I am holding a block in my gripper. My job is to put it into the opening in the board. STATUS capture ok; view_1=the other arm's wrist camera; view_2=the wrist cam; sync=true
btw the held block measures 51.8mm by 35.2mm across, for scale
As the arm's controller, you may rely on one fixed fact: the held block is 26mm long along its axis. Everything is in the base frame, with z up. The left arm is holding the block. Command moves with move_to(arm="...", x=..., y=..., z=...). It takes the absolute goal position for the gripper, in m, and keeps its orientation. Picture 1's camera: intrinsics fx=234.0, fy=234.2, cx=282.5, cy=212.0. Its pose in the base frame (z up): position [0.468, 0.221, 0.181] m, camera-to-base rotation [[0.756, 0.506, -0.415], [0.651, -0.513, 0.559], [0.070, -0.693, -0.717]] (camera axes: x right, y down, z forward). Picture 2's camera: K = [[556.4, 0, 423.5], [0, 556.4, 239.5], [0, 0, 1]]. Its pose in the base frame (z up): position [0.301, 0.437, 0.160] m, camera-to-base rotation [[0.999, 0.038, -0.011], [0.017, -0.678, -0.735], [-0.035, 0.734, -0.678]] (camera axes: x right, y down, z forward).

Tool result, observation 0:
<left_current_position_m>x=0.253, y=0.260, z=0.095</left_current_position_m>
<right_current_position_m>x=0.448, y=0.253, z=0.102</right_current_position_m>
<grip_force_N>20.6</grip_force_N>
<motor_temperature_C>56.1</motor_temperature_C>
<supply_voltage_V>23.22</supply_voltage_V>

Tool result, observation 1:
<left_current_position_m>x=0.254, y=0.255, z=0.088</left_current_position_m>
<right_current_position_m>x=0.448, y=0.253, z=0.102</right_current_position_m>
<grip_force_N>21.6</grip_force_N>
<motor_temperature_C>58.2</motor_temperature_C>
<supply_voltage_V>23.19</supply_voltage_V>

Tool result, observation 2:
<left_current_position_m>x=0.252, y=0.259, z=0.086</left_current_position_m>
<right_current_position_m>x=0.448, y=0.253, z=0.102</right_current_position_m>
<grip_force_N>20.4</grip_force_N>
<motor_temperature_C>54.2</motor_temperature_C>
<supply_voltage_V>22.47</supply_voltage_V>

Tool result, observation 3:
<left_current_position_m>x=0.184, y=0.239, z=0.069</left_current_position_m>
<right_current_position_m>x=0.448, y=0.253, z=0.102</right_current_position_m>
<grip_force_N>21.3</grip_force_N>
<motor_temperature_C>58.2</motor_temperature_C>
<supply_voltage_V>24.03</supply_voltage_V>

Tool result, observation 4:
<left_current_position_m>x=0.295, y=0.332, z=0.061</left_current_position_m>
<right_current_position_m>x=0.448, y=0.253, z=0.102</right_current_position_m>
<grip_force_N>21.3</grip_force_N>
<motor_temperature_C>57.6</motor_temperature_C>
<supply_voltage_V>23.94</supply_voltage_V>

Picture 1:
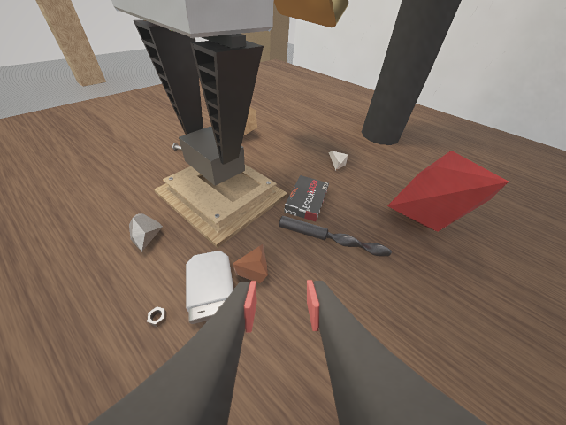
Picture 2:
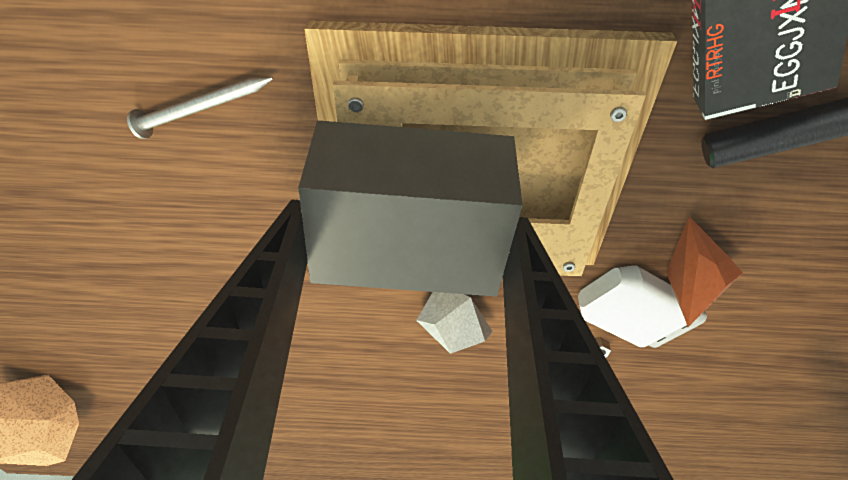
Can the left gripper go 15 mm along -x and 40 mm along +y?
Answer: move_to(arm="left", x=0.280, y=0.372, z=0.061)
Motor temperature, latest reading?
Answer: 57.6 C
